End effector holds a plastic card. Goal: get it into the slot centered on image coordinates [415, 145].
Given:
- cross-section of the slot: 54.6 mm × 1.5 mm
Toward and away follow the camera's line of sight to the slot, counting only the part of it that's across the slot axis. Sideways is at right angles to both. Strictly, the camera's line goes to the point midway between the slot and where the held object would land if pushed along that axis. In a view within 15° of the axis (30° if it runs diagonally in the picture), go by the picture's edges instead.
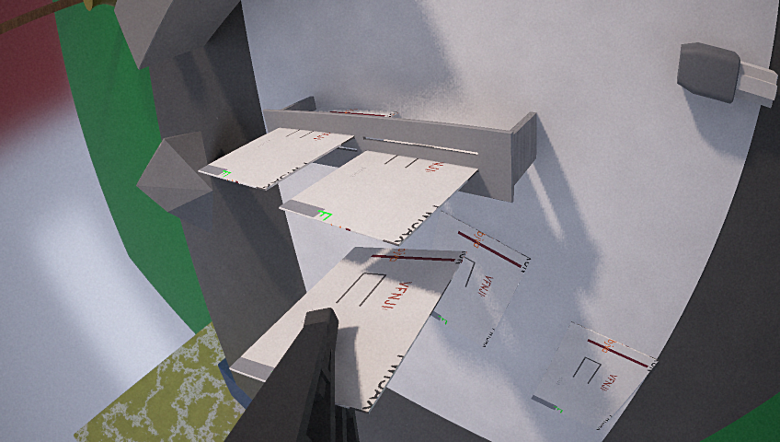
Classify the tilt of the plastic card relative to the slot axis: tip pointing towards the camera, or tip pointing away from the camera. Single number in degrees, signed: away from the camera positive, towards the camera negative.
13

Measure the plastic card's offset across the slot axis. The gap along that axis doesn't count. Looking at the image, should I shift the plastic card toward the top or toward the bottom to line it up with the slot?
Shift it toward the top of the image.

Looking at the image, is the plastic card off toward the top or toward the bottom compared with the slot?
It's off toward the bottom of the image.

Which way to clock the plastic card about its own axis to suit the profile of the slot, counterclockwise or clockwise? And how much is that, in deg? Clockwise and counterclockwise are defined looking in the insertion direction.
8° clockwise

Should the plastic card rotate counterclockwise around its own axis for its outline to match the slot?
No

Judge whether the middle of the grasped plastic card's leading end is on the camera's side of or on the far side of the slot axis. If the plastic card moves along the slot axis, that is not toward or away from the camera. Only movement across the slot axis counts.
Far side

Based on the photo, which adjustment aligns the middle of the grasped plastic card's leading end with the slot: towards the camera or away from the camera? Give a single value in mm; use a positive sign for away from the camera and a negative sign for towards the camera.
-31.9
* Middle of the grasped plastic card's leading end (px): (407, 249)
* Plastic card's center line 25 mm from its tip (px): (382, 280)
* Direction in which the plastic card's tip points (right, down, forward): [0.43, -0.43, 0.79]
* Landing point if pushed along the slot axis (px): (422, 235)
